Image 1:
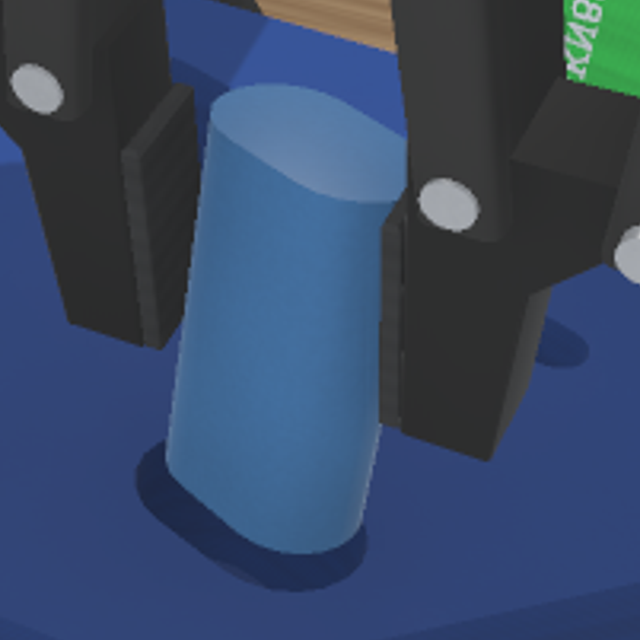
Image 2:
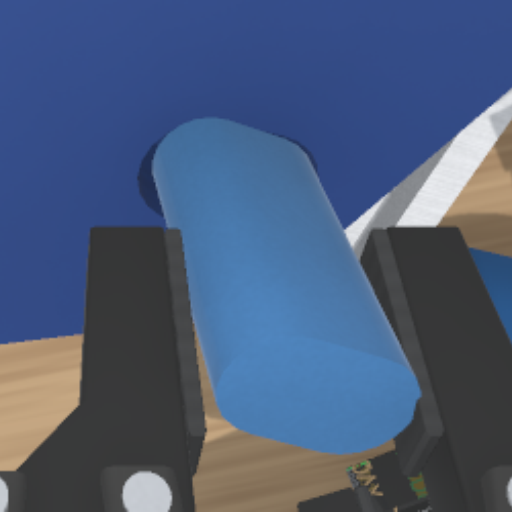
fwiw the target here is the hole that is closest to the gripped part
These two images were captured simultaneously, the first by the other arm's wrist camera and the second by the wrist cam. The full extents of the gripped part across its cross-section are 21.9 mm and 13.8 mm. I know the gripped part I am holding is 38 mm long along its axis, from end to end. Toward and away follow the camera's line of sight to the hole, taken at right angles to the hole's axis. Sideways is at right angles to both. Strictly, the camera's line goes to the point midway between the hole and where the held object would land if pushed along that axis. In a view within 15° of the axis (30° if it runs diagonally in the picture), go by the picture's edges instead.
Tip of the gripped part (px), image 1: (262, 483)
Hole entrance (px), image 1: (250, 507)
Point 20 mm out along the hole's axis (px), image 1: (280, 342)
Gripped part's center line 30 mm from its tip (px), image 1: (307, 220)
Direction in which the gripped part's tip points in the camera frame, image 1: [-0.10, 0.82, 0.57]
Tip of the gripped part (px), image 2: (232, 170)
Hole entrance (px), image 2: (228, 179)
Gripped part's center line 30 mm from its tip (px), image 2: (296, 338)
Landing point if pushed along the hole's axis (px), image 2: (229, 164)
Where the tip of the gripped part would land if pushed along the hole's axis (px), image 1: (260, 493)
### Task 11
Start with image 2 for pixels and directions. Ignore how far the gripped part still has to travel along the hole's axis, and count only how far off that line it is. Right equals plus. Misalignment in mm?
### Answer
1 mm
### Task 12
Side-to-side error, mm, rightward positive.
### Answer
1 mm
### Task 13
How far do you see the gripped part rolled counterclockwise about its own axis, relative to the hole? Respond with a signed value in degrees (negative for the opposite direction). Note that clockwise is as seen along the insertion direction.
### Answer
-5
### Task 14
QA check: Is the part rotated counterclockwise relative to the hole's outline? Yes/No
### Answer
No
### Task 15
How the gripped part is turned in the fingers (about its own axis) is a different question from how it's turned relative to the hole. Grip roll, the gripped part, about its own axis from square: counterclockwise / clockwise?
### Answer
Clockwise
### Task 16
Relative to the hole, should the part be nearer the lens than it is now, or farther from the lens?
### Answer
Farther
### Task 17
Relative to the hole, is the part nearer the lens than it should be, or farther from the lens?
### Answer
Nearer
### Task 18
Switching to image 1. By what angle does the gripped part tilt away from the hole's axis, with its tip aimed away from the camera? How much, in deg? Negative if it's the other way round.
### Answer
-2
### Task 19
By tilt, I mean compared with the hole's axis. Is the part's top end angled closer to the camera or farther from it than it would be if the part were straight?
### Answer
It's angled farther from the camera.
